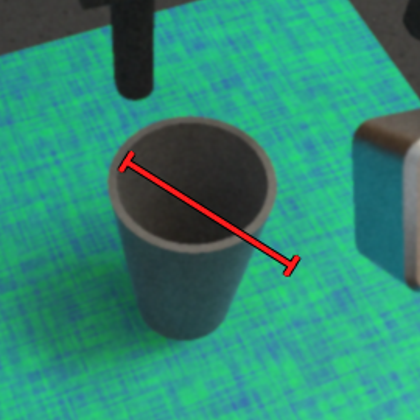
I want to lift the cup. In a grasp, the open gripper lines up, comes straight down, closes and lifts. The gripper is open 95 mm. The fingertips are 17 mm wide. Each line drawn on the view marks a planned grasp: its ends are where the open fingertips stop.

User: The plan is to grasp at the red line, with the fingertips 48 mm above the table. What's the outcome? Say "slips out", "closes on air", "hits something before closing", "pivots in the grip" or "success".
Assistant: success
